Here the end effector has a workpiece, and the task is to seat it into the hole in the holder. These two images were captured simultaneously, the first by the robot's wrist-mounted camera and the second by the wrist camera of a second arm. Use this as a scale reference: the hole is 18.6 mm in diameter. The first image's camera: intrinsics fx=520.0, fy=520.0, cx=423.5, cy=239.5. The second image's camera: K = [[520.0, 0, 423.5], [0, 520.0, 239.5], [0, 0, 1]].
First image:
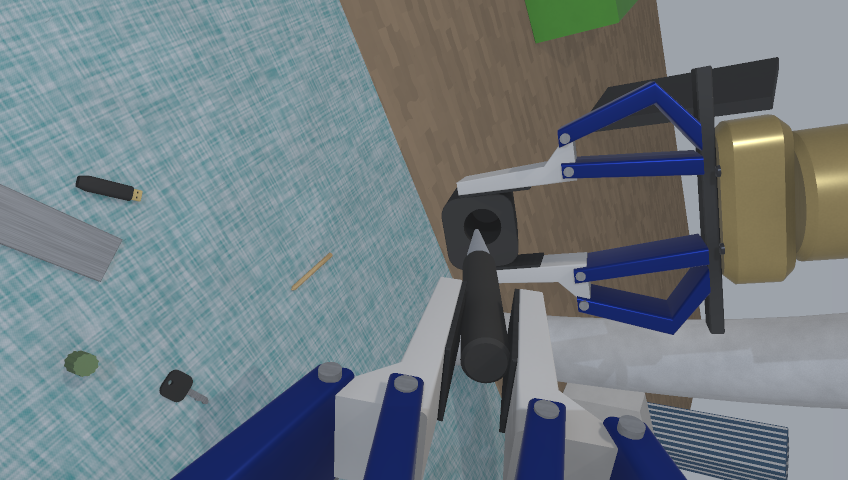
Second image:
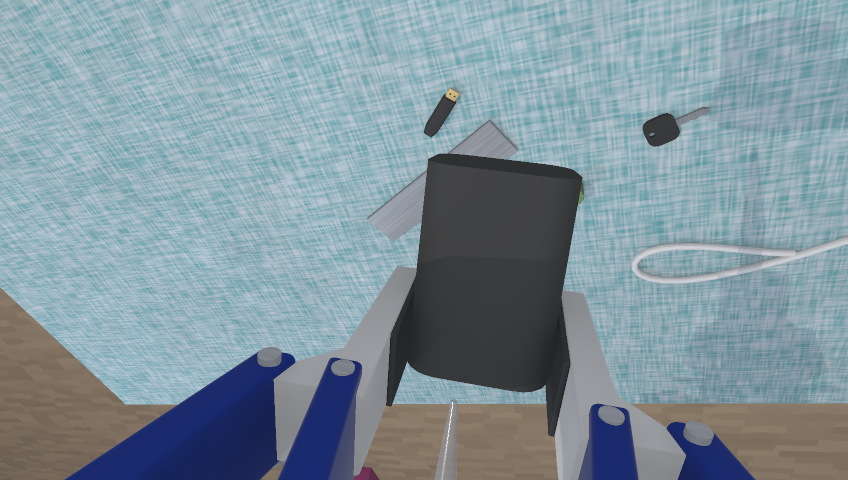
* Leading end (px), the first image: (476, 231)
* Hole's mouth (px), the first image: (482, 227)
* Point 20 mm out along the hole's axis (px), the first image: (480, 237)
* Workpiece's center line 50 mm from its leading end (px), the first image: (479, 264)
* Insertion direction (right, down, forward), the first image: [0.16, -0.25, 0.95]
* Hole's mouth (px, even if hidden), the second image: (467, 354)
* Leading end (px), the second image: (454, 401)
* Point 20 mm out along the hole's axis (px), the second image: (459, 417)
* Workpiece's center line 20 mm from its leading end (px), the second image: (447, 463)
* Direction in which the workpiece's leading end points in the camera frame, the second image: [0.09, -0.98, -0.16]
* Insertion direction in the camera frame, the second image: [0.10, -0.96, -0.24]
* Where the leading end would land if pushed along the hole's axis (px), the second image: (460, 351)
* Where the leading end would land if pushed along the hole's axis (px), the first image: (478, 223)
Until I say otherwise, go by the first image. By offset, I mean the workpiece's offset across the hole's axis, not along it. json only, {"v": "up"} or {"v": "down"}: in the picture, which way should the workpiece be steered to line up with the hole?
{"v": "down"}
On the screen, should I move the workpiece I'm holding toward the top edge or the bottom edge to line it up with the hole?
bottom
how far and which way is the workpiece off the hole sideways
1.9 mm left
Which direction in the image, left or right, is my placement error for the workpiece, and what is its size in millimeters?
Left, 1.9 mm
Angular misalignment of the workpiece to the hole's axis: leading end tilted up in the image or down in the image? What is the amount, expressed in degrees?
Up, 1°
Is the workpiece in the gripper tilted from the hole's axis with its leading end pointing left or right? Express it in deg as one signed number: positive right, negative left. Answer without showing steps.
-5
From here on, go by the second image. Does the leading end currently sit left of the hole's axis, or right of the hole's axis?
Left
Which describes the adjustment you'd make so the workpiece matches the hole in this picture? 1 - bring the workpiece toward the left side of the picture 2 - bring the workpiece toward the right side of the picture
2
